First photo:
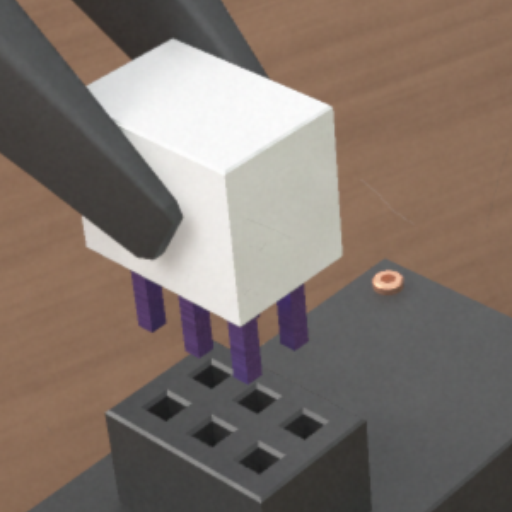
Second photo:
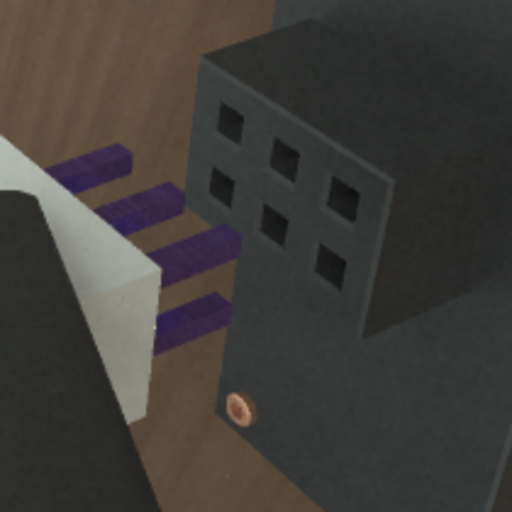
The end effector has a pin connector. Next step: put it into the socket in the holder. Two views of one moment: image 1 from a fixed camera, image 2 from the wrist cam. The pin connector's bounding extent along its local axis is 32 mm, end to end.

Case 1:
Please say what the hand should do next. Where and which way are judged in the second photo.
It's lined up and straight, so slide it straight in.
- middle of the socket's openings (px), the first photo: [234, 414]
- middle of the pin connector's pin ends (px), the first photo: [223, 333]
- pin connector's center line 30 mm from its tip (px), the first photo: [199, 120]
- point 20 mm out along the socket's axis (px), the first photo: [220, 284]
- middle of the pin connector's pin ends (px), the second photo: [172, 231]
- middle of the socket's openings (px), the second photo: [275, 194]
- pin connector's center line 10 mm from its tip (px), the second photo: [88, 263]
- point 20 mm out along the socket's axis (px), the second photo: [114, 257]
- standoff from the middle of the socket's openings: 13.0 mm
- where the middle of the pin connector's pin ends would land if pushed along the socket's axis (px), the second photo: [275, 191]
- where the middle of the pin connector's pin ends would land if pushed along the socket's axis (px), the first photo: [232, 416]
